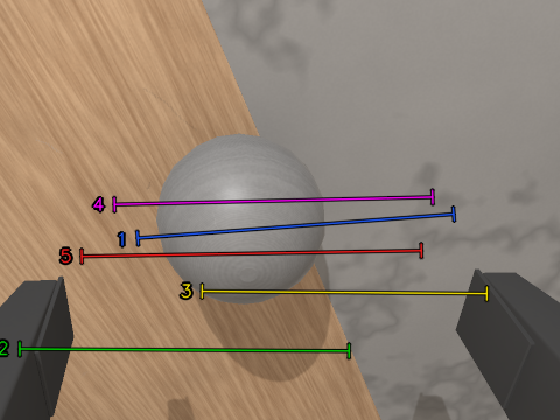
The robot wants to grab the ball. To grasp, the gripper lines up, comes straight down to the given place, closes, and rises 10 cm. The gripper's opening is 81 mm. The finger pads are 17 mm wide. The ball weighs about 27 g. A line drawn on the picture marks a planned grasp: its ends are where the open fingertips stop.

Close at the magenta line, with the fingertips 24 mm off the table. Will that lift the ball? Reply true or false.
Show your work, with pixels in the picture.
Open fingertips: [114, 204] and [432, 197]
Way in: clear.
The fingers overlap it by 19 mm from their tips.
Width at the pads: 43 mm
Once gripped, the pads press on it about 10° from head-on.
Weight: about 27 g
Center of mass: [239, 217], 7 mm horizontally from the middle of where it's gripped
The pads can hold that.
Answer: true
